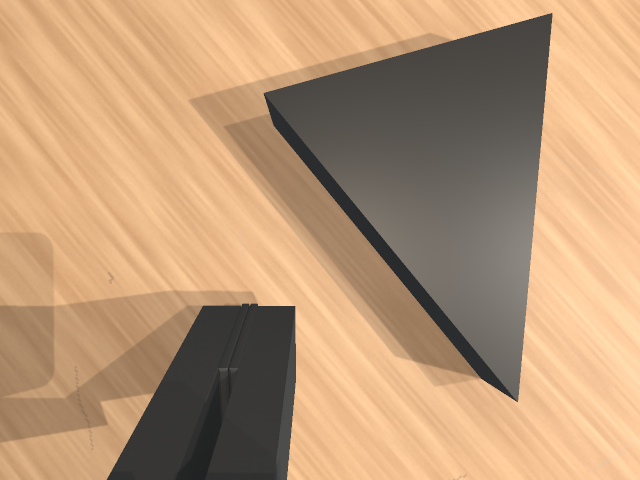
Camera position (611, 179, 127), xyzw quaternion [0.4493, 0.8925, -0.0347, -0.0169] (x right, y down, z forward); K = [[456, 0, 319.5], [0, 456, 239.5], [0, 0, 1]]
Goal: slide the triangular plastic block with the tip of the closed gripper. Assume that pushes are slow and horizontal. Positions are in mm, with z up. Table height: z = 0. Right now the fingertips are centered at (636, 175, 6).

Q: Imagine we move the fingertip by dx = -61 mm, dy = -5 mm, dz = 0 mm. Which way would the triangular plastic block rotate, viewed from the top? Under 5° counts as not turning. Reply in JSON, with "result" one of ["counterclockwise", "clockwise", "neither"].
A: {"result": "clockwise"}
